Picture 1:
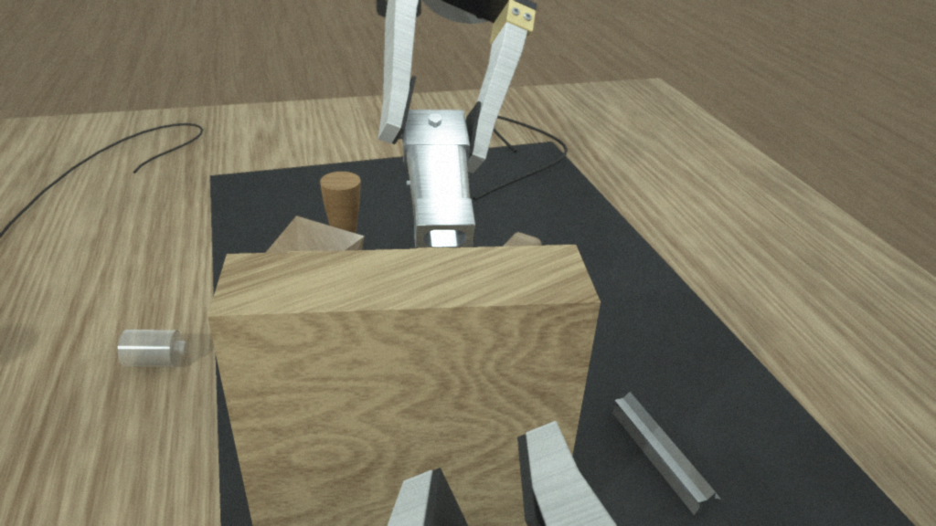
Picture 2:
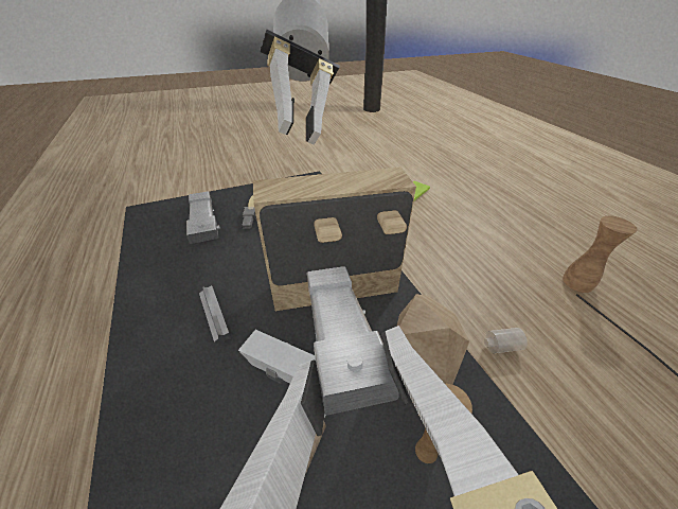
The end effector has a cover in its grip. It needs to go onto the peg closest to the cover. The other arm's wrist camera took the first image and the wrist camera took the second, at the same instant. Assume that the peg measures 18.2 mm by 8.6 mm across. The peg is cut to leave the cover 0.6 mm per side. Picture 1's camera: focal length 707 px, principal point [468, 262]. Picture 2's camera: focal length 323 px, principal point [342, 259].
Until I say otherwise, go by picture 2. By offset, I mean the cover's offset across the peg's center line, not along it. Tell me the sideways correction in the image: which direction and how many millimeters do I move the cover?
Right, 9.9 mm

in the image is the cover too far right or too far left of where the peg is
too far left

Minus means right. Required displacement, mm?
-9.9 mm

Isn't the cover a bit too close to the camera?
No

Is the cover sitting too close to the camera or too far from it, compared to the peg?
Too far

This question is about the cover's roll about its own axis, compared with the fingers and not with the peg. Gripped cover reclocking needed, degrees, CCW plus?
+21°

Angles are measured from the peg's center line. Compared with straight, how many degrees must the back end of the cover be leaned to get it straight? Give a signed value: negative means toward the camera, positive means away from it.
+11°

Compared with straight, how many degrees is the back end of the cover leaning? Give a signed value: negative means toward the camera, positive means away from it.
-11°

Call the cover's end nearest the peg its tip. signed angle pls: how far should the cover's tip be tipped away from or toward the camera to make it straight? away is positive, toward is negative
-11°
